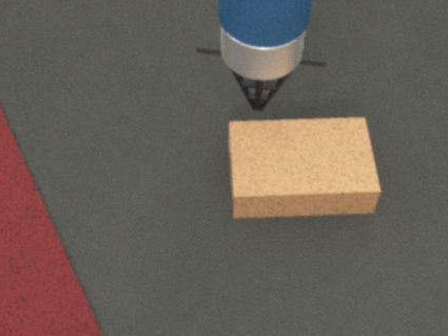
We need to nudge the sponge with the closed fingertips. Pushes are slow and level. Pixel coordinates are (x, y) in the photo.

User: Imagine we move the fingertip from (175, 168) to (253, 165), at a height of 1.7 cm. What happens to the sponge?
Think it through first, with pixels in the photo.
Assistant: In the photo, it goes mostly right.
The center of mass is at (300, 166).
The push's line passes through the center of mass.
Pushing right, through the center of mass, slides it with almost no turn.
Answer: It slides along with almost no turn.
